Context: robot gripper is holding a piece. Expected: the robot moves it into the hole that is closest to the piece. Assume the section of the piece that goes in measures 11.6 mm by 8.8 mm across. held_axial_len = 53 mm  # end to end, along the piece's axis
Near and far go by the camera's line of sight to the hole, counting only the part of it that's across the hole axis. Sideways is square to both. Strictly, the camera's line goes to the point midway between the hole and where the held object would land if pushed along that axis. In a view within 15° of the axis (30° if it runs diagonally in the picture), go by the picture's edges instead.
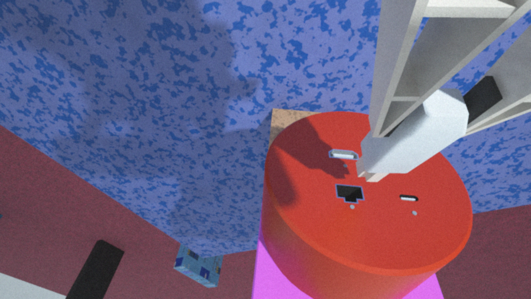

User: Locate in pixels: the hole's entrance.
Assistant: [349, 191]
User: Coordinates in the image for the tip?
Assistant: [369, 169]
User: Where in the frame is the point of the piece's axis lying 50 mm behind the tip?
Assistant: [437, 108]
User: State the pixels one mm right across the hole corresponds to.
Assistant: 2.2
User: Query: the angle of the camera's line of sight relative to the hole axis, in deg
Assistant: 40°
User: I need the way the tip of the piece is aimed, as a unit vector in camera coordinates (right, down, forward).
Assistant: [-0.02, 0.42, 0.91]
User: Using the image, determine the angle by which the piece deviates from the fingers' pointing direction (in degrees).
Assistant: 1°
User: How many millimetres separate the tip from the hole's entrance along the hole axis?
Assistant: 16.5 mm
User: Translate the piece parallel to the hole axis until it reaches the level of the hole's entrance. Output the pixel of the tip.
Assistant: [358, 191]
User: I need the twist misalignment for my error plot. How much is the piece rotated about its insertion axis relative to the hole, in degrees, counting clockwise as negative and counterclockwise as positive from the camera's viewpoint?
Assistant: 5°
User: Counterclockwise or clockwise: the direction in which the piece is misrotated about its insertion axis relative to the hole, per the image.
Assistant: counterclockwise
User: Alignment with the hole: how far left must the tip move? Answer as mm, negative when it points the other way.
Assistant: +3.8
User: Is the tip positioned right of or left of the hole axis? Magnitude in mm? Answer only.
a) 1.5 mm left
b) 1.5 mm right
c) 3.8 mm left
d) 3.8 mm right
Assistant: d
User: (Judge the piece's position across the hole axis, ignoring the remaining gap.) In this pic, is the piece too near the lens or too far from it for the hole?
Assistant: Too far
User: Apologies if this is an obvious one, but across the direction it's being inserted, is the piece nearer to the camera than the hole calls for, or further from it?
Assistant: further
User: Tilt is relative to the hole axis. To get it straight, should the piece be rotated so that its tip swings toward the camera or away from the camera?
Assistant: Toward the camera
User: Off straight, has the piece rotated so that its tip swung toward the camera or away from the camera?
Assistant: Away from the camera
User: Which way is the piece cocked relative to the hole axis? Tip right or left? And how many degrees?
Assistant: left, 9°
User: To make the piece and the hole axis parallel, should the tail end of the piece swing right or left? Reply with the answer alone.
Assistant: left
